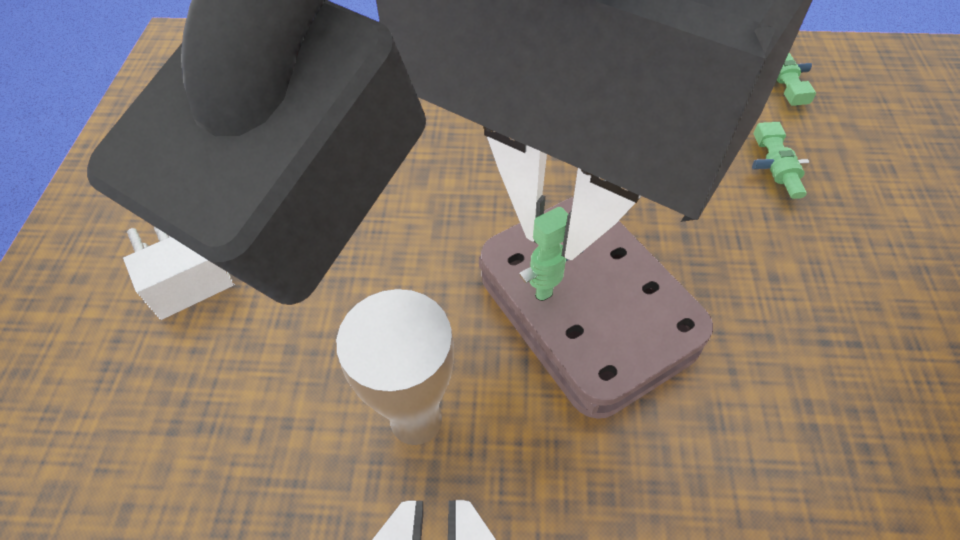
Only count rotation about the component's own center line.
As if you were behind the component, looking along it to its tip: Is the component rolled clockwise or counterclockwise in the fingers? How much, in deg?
clockwise, 25°
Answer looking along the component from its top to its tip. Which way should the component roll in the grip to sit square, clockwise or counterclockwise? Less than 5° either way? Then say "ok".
counterclockwise
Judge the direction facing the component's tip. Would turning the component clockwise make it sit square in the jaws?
yes
